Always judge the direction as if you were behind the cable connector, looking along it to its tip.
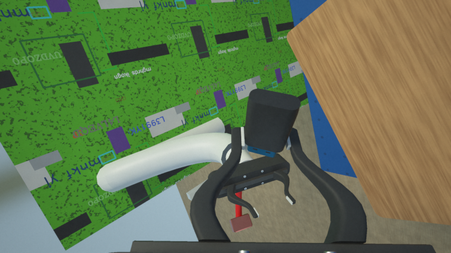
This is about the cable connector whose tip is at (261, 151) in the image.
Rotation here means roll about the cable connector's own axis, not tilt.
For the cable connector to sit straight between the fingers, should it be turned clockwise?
No
